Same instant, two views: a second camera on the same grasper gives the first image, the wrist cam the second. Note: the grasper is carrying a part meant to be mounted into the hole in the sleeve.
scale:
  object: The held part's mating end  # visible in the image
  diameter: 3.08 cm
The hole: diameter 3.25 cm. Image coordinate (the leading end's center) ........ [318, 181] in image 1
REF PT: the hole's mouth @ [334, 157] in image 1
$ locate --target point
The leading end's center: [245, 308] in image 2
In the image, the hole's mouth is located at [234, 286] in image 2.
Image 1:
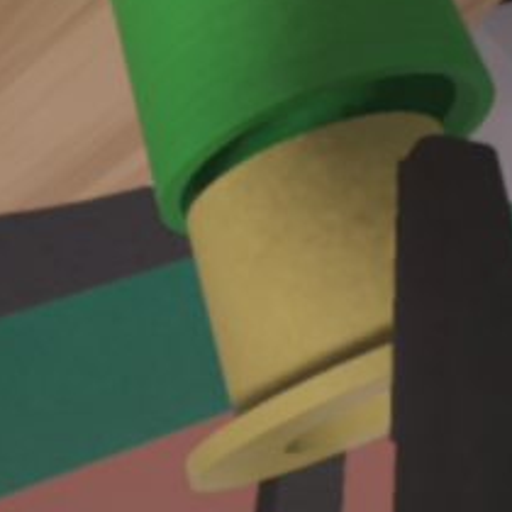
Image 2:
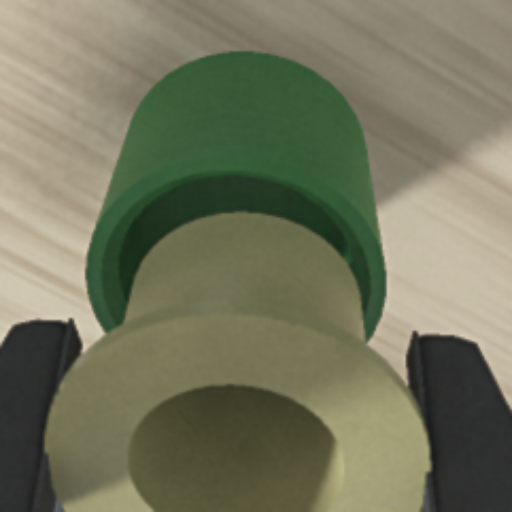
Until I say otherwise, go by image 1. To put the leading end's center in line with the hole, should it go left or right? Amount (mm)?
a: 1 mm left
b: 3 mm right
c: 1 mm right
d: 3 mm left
b
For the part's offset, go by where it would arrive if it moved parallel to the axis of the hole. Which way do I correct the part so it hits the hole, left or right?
right
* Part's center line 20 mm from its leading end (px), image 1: [380, 362]
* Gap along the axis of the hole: 2 mm
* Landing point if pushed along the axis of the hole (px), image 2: [246, 299]
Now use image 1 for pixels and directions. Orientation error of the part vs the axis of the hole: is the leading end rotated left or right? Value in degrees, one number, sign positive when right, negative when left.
0
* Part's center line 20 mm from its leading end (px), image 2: [237, 434]
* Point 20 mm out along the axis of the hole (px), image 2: [224, 406]
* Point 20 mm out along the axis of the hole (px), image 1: [397, 333]
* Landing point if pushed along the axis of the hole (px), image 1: [313, 167]
